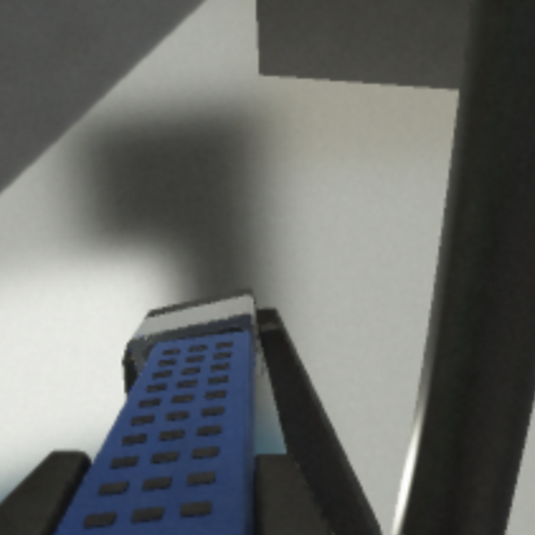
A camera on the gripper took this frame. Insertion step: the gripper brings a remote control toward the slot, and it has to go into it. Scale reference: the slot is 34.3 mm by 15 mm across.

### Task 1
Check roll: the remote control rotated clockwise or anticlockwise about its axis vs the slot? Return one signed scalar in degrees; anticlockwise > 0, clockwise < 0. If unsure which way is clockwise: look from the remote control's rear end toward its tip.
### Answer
-5
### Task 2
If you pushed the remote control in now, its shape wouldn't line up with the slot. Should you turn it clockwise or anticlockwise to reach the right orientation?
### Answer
Turn it anticlockwise.
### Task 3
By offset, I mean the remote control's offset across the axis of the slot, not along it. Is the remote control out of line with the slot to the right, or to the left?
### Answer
right
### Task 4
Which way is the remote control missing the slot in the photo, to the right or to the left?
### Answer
It's missing it to the right.
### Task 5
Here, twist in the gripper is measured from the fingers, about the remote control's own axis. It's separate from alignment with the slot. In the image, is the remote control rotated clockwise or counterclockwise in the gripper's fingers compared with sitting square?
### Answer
counterclockwise
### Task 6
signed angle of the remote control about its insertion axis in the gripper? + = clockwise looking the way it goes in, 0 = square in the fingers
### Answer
-8°
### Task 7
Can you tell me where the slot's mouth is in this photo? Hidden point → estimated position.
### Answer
(196, 357)
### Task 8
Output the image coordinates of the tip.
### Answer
(204, 354)
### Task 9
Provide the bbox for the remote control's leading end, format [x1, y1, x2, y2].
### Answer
[157, 333, 252, 375]
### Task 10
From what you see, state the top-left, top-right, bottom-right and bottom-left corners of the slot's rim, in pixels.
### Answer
(141, 347), (242, 324), (252, 368), (152, 389)
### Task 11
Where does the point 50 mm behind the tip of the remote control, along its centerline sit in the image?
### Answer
(192, 404)
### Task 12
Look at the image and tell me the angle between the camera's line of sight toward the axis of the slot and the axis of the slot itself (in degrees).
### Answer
16 degrees
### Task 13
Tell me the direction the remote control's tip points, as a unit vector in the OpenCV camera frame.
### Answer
[0.05, -0.31, 0.95]
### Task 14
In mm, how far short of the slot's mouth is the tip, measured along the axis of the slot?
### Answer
Can't tell exactly from this far: roughly 0 to 20 mm. A closer look would settle it.
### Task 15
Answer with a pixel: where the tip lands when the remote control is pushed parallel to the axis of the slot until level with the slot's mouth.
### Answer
(206, 349)
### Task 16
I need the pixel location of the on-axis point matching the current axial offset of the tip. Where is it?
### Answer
(195, 363)
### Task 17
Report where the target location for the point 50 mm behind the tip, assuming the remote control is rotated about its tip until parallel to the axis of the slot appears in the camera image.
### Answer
(192, 404)
